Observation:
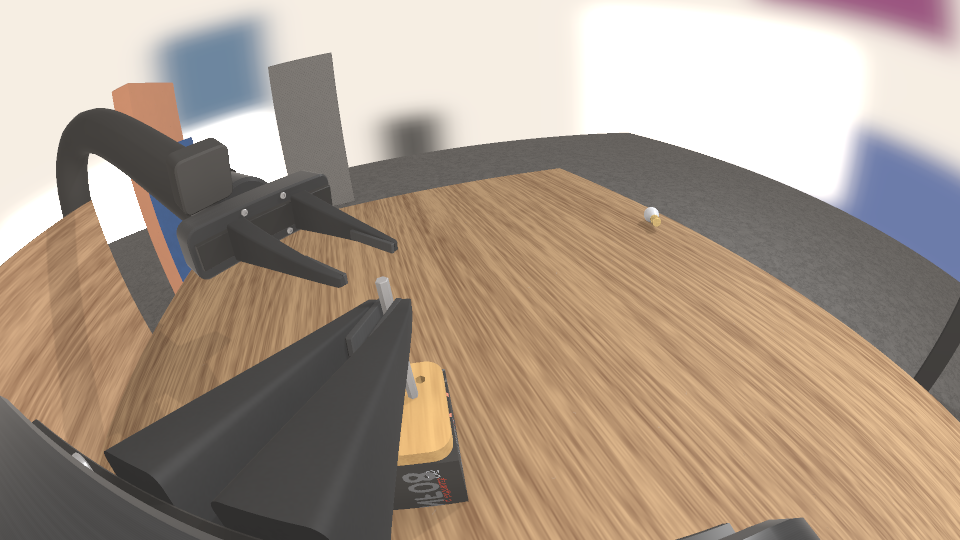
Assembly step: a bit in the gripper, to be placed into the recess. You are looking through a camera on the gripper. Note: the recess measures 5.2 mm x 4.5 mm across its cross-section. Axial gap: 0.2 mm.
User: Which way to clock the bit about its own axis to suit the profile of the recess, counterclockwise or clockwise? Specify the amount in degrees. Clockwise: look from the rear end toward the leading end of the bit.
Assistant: Unclear from this view: probably between 3° counterclockwise and 34° counterclockwise. A closer look or another angle would help.

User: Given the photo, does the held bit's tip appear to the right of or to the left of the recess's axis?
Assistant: Left

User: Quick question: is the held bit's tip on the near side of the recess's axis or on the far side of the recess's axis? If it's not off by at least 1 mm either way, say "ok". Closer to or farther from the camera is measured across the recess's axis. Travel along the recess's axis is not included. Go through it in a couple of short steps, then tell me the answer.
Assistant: Leading end at (413, 395), recess at (420, 379)
Gap along the axis ≈ 0.2 mm
Pushed straight in, it lands at (413, 395)
Its miss has a component of 13.8 px to the near side
Scale that way ≈ 1.62 px/mm
Offset = 13.8 / 1.62 = 8.5 mm
So: Near side
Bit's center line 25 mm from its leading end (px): (401, 356)
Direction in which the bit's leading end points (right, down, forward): [0.07, 0.86, 0.51]
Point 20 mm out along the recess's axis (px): (412, 348)
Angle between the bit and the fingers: 73°
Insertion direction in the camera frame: [0.06, 0.86, 0.51]
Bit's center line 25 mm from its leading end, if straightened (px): (401, 355)
